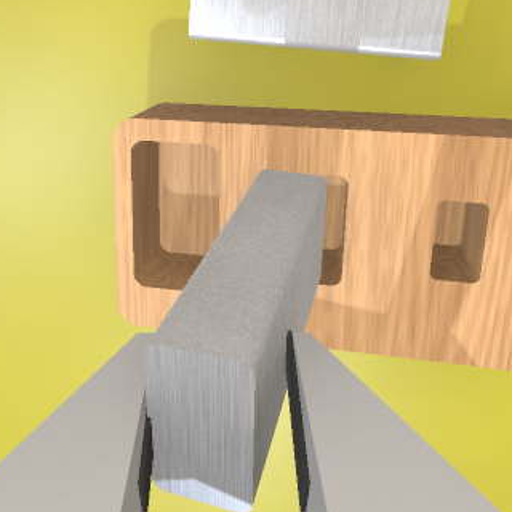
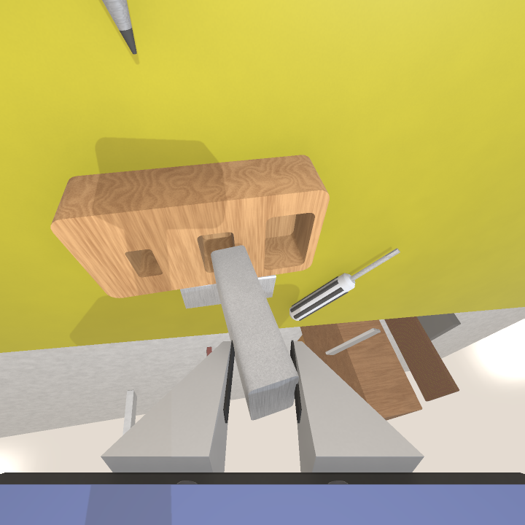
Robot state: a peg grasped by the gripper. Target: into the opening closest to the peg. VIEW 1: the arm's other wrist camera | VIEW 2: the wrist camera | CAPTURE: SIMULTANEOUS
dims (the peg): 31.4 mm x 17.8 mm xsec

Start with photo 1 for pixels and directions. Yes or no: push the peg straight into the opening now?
No. Tilt the peg's tail end 6° to the right and 9° nearer to the camera, pivoting on its tip. Move the peg 5.6 mm to the right and 3.0 mm further from the camera. Then slide it straight in.

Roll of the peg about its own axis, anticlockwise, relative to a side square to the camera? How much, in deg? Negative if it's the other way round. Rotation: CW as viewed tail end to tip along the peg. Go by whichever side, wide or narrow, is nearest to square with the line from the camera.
18
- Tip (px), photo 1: (289, 227)
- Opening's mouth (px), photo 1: (310, 230)
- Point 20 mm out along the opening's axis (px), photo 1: (306, 259)
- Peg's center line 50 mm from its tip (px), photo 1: (234, 352)
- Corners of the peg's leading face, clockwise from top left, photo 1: (257, 167), (327, 176), (320, 283), (255, 272)
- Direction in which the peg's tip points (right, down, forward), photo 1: [0.30, -0.37, 0.88]
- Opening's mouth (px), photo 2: (218, 254)
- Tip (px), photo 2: (230, 269)
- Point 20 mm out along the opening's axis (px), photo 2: (222, 284)
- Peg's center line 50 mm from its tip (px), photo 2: (257, 352)
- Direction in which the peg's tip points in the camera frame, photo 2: [-0.30, -0.67, 0.68]
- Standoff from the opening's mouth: 9.0 mm
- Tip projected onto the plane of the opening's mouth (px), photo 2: (228, 256)
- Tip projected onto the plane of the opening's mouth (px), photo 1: (292, 215)

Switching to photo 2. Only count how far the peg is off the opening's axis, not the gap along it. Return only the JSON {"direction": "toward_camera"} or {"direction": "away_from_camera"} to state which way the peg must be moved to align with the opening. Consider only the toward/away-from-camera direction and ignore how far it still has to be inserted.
{"direction": "toward_camera"}

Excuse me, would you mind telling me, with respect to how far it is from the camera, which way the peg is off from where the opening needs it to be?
Too far from the camera
